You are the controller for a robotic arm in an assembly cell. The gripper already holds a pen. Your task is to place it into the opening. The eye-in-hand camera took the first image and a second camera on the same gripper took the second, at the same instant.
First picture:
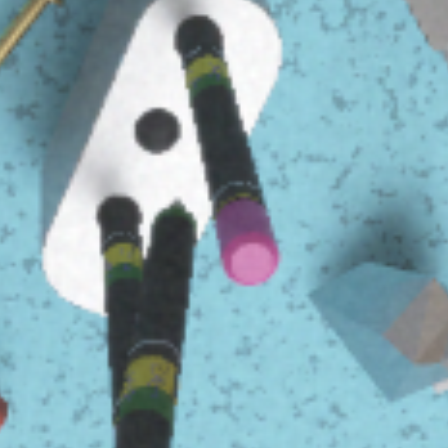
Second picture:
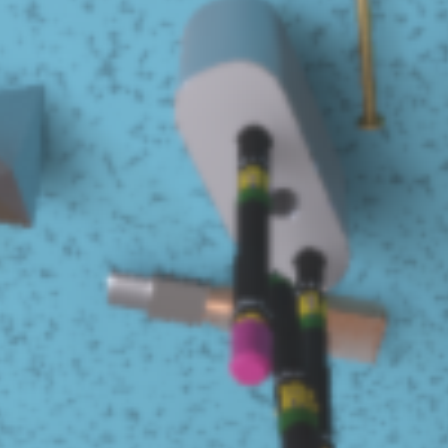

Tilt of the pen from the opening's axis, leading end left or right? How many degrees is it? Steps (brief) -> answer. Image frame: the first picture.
Leading end at [178, 199]
50 mm back along its center line: [155, 358]
If it were straight, that would be at [203, 344]
The difference has a component of 49.1 px left
At about 7.46 px/mm, that's 49.1 / 7.46 = 6.6 mm
Its back end leans asin(6.6 / 50) = 8° that way, so its leading end points right
Final answer: 8° right

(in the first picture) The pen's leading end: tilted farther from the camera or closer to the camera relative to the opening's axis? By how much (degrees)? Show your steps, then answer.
Leading end at [178, 199]
50 mm back along its center line: [155, 358]
If it were straight, that would be at [203, 344]
The difference has a component of 6.5 px farther from the camera
At about 6.65 px/mm, that's 6.5 / 6.65 = 1.0 mm
Its back end leans asin(1.0 / 50) = 1° that way, so its leading end points closer to the camera
Final answer: 1° closer
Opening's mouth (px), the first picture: [157, 131]
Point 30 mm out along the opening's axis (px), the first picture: [168, 199]
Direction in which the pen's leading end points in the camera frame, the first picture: [0.09, -0.60, 0.80]
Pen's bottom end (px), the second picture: [275, 270]
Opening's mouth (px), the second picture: [283, 204]
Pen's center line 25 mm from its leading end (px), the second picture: [283, 323]
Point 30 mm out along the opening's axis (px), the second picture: [284, 272]
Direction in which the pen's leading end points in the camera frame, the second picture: [-0.09, -0.60, 0.80]
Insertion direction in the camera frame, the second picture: [-0.03, -0.69, 0.72]
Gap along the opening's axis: 27.9 mm
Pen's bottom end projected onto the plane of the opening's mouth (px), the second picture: [275, 206]
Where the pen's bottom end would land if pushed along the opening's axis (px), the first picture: [167, 135]
